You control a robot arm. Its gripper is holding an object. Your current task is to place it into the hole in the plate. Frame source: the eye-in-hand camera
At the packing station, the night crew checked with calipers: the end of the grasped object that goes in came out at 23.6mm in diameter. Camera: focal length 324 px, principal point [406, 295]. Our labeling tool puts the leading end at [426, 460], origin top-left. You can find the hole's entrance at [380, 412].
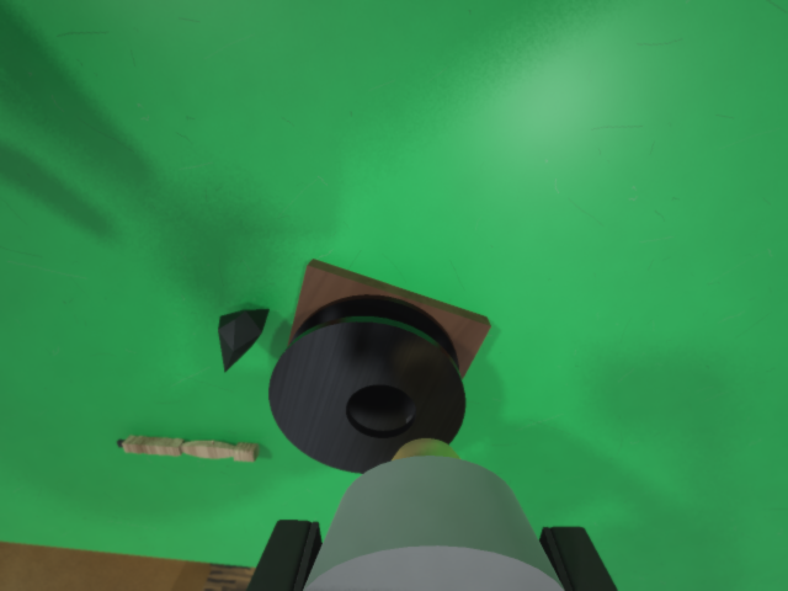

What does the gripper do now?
Move the object 16.3 mm left. Then slide it straight in.
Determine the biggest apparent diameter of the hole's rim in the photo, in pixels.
70 px
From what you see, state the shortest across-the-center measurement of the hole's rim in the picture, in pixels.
53 px
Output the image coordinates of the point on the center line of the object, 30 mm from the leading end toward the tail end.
[430, 571]
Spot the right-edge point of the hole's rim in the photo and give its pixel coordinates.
[416, 414]
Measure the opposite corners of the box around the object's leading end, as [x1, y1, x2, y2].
[395, 438, 456, 481]
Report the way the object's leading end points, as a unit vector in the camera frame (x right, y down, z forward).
[0.02, -0.41, 0.91]
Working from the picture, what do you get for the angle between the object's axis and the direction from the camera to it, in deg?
52°
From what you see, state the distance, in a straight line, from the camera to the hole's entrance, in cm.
13.1 cm
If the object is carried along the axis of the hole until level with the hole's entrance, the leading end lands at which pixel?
[424, 413]
